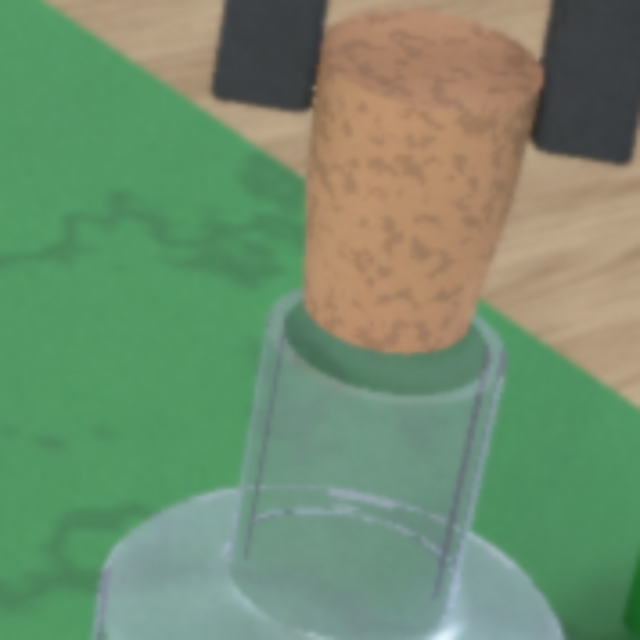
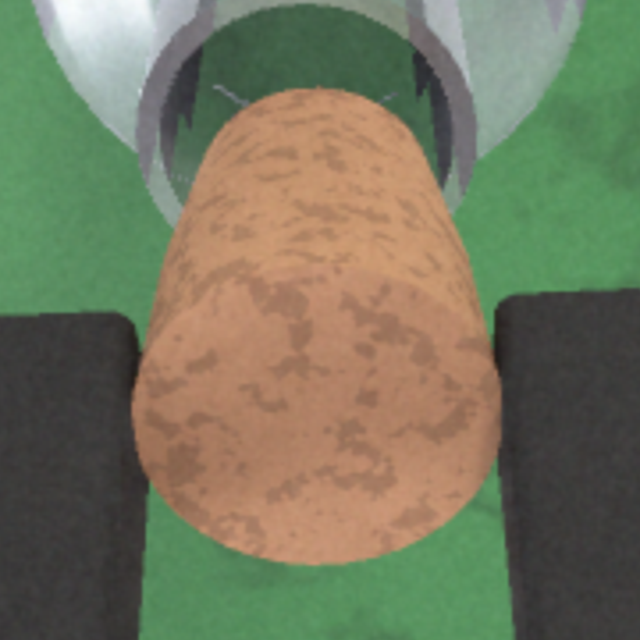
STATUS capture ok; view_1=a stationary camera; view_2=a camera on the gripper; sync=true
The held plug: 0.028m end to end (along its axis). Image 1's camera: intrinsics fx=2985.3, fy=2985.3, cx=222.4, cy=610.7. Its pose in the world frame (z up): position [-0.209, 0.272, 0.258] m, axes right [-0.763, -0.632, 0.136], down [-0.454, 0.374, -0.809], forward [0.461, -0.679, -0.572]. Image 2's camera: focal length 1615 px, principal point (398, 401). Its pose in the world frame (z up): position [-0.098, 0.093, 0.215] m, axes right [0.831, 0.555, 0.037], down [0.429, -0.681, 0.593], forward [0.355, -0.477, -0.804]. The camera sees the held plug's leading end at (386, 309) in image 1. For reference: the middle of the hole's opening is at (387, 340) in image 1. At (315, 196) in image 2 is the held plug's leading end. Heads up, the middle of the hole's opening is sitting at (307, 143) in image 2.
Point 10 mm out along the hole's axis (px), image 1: (403, 253)
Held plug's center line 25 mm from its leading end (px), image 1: (427, 86)
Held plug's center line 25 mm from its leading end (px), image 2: (318, 395)
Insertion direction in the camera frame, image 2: [-0.04, -0.59, 0.80]
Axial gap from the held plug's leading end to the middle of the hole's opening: 1.6 mm
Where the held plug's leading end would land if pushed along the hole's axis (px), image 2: (315, 185)
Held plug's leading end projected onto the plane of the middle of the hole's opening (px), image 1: (384, 322)
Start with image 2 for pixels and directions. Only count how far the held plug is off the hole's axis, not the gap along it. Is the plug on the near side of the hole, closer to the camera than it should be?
No
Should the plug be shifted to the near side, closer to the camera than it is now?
Yes
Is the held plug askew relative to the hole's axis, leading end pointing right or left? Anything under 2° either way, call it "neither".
neither
